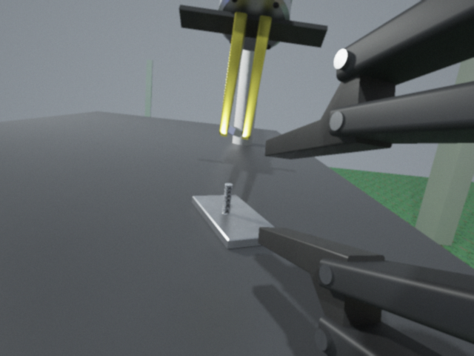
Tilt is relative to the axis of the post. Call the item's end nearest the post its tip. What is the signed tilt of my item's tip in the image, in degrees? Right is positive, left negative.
-15°

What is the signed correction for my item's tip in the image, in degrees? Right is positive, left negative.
15°

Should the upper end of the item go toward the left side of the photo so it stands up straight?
Yes
